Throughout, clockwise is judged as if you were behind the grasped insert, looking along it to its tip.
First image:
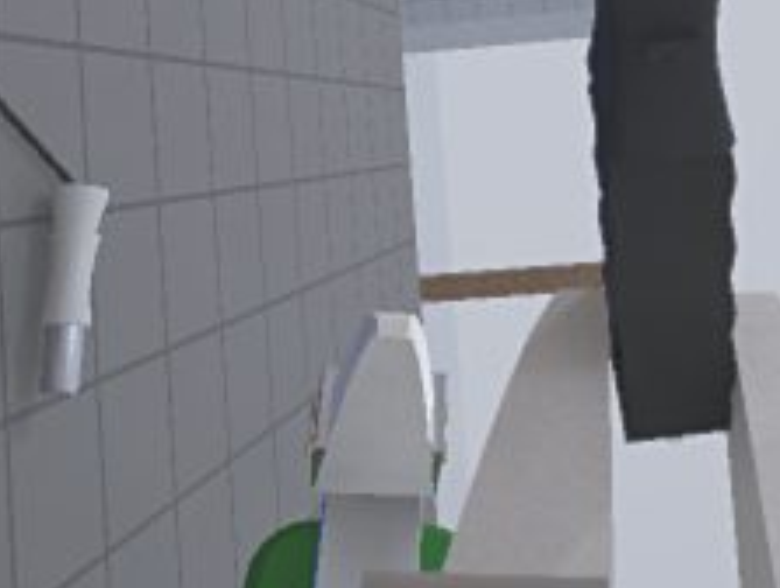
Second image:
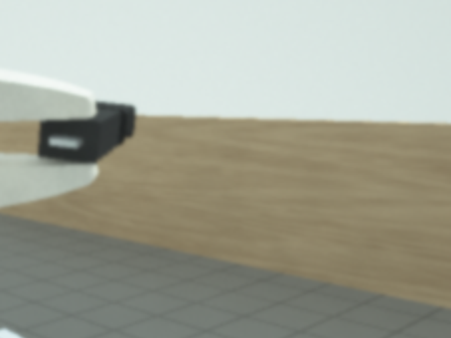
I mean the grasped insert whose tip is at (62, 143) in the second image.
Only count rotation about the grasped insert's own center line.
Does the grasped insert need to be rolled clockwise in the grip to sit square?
yes
